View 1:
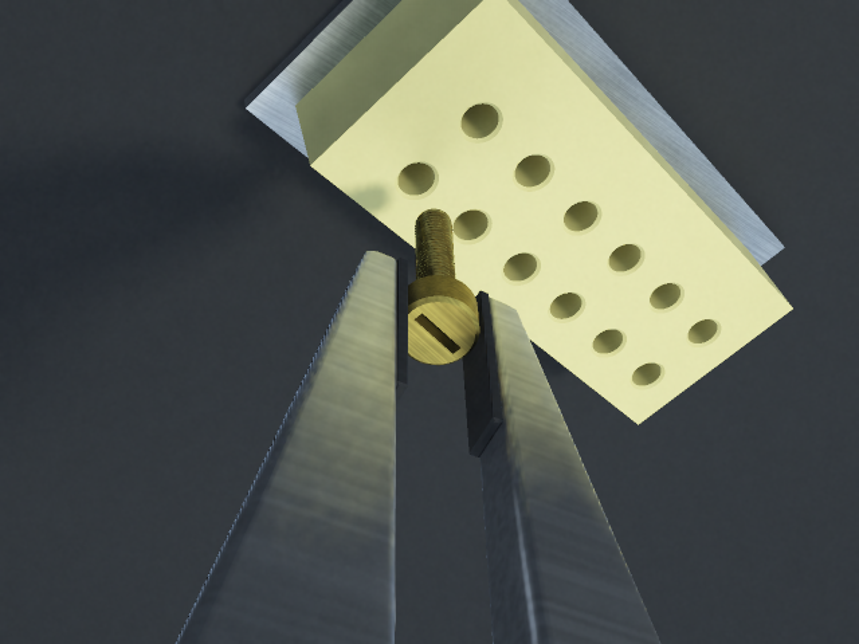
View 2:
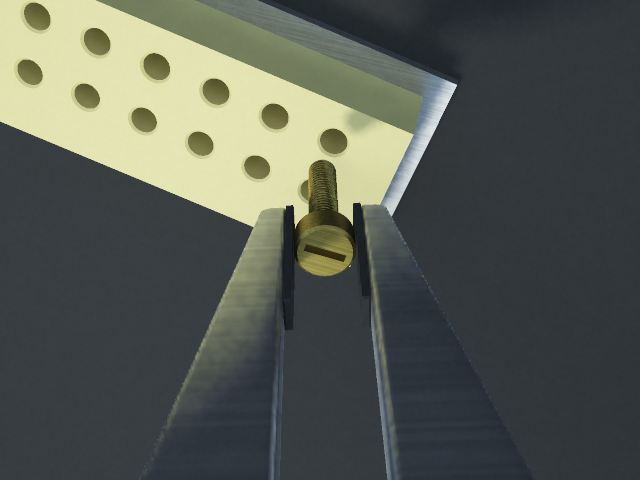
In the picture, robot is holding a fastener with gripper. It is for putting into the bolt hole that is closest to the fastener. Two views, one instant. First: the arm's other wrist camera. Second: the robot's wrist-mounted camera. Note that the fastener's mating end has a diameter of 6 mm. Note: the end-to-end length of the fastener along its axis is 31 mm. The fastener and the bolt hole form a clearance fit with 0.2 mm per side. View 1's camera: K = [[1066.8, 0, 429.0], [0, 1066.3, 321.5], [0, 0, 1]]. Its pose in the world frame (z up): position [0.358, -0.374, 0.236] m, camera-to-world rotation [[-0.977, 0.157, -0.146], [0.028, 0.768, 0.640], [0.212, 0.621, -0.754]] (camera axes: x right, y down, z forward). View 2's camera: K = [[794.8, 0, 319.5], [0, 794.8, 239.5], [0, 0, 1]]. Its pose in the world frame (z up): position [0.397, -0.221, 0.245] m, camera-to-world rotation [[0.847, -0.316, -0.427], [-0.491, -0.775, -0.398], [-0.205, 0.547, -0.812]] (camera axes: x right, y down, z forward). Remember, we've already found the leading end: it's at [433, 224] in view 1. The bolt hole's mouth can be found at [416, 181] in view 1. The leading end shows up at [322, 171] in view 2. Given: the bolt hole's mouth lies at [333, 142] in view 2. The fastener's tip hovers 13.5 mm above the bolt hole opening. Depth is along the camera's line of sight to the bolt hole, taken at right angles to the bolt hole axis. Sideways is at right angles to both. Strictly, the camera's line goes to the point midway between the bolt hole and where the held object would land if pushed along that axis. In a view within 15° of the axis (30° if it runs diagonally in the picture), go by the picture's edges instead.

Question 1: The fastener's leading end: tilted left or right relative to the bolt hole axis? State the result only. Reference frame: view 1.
Right
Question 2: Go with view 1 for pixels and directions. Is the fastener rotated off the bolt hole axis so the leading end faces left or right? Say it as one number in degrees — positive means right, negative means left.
9
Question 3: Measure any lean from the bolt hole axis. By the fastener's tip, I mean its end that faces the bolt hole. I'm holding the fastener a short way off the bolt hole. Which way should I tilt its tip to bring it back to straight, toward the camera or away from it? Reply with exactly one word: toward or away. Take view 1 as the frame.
toward
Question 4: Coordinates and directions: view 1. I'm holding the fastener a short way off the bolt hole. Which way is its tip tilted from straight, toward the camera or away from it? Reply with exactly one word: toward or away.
away
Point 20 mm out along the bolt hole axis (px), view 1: [443, 248]
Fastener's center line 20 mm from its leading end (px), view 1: [436, 290]
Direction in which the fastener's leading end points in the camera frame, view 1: [-0.02, -0.55, 0.83]
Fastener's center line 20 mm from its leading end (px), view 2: [323, 221]
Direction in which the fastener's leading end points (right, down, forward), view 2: [-0.02, -0.55, 0.83]
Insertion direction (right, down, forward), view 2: [0.21, -0.55, 0.81]
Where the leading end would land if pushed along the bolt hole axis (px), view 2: [334, 142]
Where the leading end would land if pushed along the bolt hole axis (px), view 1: [416, 180]
